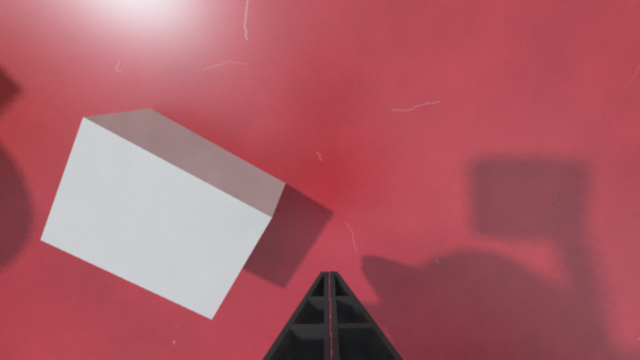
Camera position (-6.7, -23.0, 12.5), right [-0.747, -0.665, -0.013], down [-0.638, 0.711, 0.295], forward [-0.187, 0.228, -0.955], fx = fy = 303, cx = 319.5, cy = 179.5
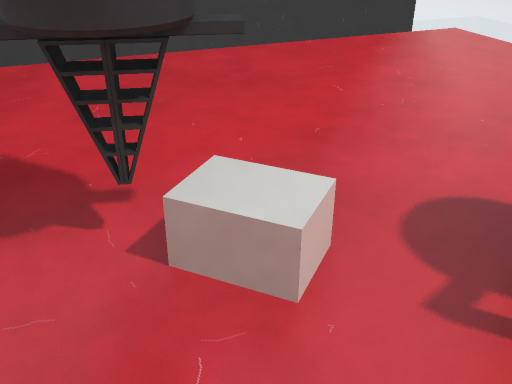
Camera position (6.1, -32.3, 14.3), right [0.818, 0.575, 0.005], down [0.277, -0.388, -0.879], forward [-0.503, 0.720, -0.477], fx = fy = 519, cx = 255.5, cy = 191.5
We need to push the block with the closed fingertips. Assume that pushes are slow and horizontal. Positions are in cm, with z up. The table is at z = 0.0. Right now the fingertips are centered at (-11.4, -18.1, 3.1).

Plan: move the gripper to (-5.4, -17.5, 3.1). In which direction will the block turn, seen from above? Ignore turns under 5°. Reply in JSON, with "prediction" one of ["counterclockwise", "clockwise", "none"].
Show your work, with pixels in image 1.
The push goes from (329, 281) to (184, 189).
In image 1, it goes mostly left.
The center of mass is at (179, 207). Projected to the push's height, it's at (162, 222).
The push's line passes above the center of mass.
Pushing left, above the center of mass, turns it counterclockwise.
Answer: {"prediction": "counterclockwise"}
